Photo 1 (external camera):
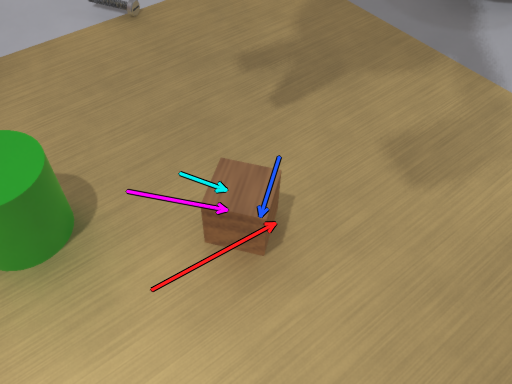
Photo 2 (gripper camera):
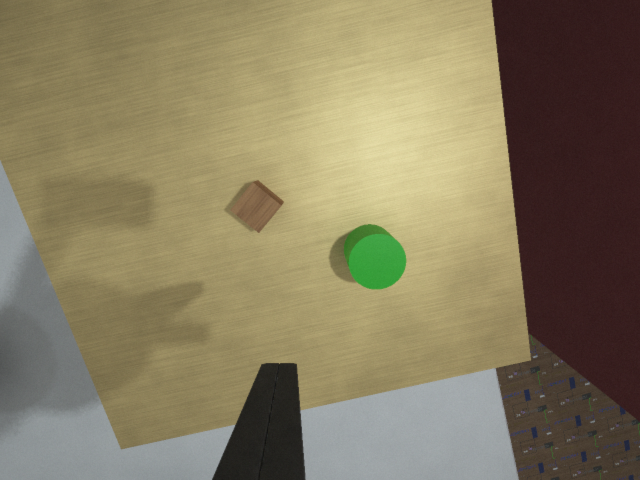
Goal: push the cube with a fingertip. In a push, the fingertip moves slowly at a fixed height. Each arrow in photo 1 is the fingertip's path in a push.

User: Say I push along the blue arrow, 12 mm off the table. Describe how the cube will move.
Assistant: It slides, and turns clockwise by about 45° (seen from above).
